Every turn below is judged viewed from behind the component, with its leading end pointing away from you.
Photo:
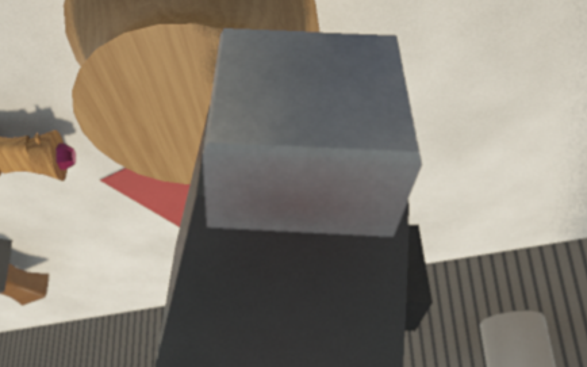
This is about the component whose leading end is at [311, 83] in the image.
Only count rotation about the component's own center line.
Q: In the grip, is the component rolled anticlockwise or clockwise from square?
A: anticlockwise
